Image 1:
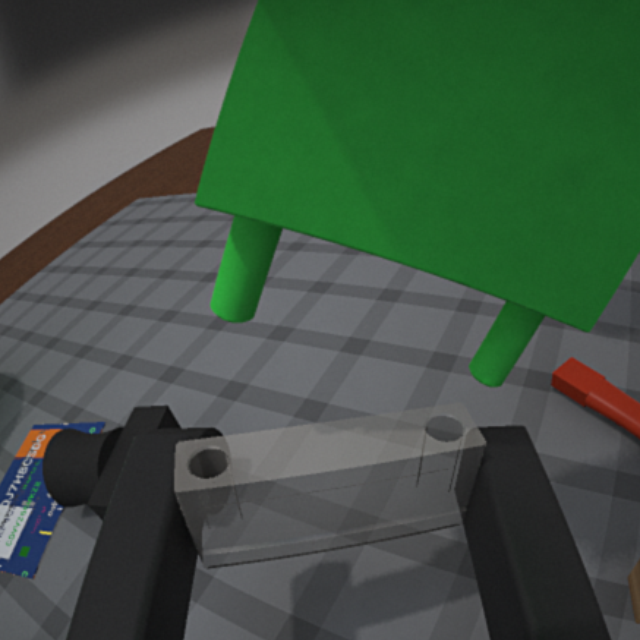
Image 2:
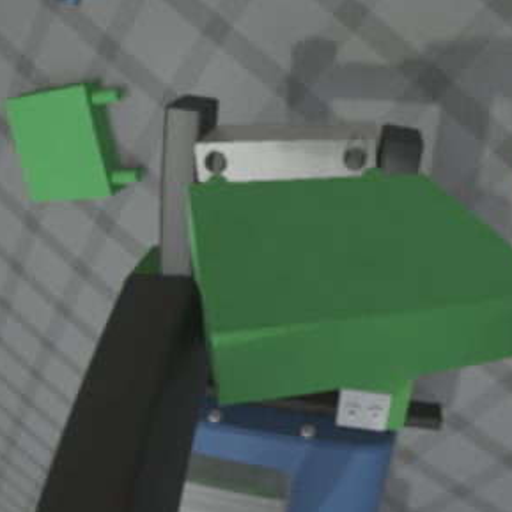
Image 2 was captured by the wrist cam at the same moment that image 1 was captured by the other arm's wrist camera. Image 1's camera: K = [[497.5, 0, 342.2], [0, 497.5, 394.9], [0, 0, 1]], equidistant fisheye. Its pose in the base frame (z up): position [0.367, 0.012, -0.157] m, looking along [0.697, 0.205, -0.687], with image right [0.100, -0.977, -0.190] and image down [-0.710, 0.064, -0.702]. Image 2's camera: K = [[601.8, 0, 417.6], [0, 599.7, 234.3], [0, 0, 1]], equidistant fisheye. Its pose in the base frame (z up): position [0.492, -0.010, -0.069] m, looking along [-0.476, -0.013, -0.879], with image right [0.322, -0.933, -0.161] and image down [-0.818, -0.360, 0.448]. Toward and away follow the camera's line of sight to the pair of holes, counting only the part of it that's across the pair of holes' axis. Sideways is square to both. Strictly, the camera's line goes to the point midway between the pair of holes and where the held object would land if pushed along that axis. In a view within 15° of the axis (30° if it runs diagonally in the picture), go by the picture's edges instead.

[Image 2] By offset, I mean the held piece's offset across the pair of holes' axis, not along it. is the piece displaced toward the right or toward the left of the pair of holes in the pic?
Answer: toward the right
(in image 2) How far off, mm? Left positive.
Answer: -5 mm
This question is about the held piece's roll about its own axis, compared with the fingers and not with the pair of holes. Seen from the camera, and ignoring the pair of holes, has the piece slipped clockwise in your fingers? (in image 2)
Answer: Yes
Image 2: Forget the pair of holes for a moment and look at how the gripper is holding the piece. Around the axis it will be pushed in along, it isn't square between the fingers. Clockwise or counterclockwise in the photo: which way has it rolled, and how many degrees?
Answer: clockwise, 4 degrees
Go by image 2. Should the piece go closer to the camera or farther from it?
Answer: Farther
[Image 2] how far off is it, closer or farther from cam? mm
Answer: closer, 3 mm
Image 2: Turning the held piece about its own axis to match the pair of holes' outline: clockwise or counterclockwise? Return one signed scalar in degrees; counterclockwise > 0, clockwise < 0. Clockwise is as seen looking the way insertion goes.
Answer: 5
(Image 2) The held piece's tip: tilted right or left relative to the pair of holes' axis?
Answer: left
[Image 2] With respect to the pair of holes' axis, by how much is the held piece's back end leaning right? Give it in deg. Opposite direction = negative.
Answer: 19
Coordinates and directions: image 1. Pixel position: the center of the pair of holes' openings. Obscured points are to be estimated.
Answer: (330, 444)
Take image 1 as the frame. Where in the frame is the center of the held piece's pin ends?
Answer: (369, 346)
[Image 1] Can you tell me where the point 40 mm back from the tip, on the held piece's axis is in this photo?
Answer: (493, 83)
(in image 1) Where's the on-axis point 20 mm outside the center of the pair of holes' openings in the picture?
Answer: (328, 342)
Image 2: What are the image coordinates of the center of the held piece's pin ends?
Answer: (295, 180)
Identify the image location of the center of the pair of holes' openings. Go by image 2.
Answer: (283, 160)
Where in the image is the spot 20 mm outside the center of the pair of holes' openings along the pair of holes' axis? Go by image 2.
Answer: (271, 183)
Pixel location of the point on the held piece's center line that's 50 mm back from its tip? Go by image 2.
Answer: (355, 272)
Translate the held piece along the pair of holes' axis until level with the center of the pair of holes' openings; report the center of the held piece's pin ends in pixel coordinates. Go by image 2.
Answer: (304, 159)
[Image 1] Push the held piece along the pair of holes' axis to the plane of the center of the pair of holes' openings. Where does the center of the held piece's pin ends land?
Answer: (365, 438)
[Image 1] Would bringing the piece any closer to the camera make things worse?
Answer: No
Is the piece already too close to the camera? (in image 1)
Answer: No
